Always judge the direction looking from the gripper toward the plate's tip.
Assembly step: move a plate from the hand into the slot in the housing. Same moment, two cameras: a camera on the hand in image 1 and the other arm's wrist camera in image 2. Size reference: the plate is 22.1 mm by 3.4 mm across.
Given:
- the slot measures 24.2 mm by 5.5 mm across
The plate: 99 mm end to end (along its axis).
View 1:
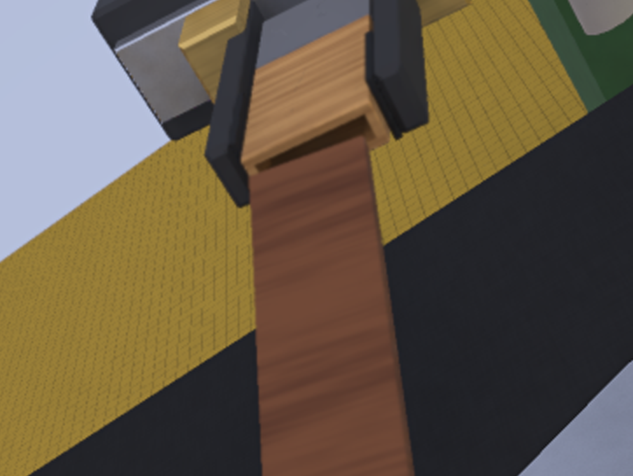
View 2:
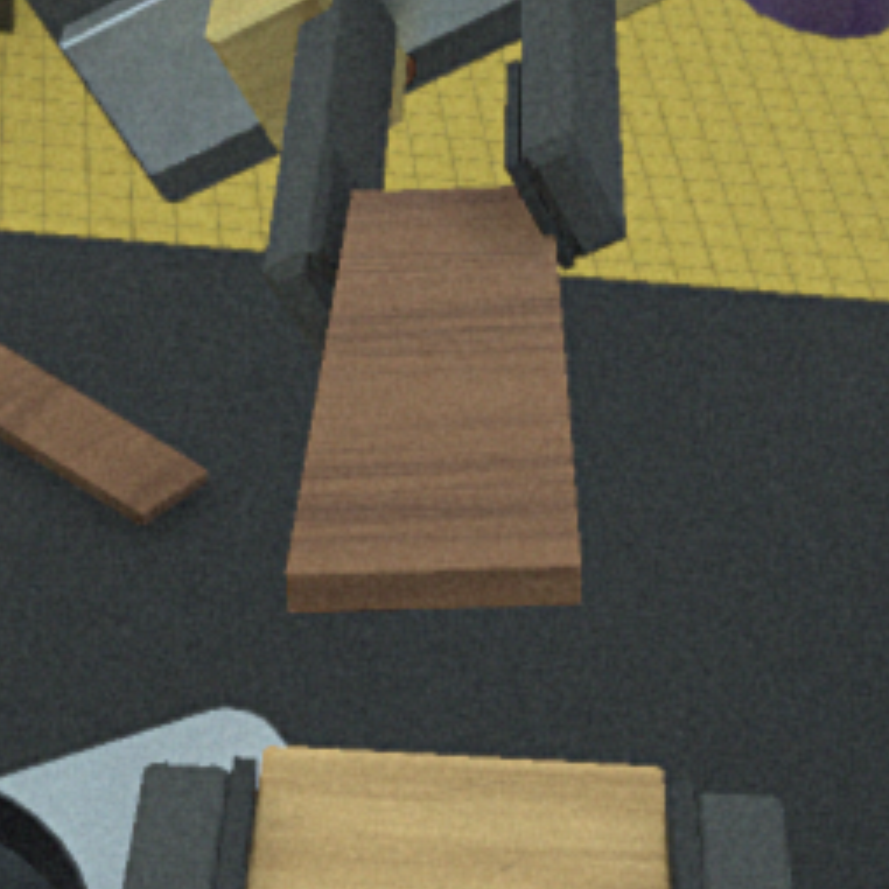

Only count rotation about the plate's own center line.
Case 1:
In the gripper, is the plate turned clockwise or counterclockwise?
Counterclockwise
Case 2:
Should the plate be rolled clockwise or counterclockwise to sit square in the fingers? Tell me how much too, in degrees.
Clockwise, 24°
